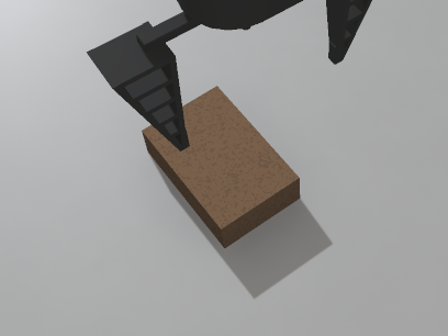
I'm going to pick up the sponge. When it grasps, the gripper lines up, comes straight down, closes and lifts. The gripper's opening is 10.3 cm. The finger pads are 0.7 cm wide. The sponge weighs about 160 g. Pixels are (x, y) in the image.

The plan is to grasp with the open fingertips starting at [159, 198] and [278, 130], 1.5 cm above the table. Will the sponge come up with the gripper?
Yes
